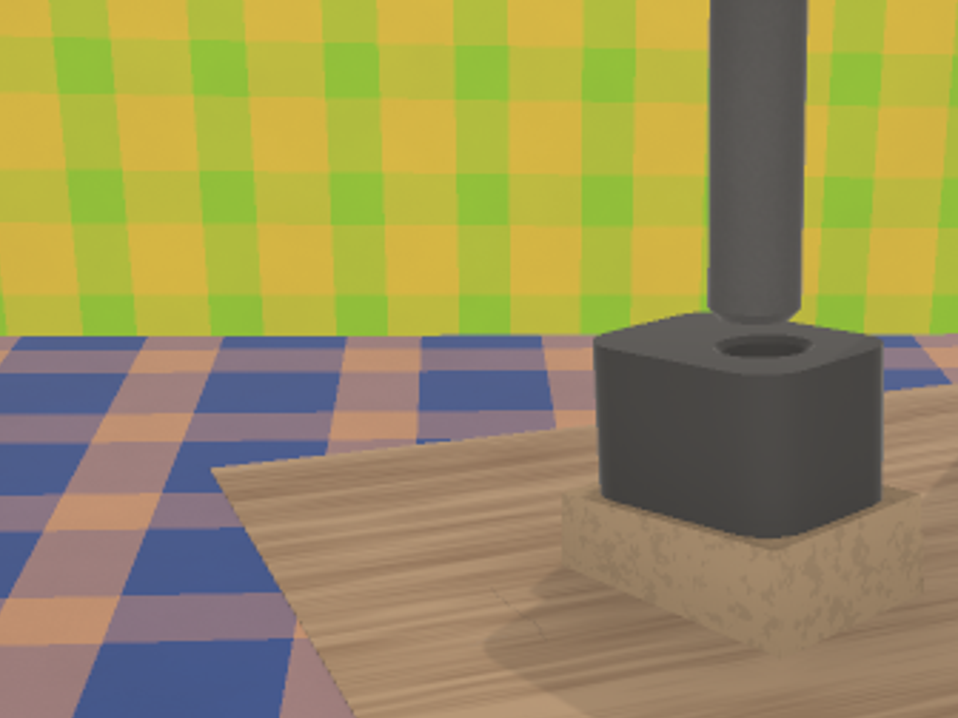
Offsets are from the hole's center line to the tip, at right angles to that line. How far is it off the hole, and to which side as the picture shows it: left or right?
1.4 mm to the left
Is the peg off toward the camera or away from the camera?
toward the camera
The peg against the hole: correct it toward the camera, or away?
away
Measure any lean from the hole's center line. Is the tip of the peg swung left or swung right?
It's swung left.
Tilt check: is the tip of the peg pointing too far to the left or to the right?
left
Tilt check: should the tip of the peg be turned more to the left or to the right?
right
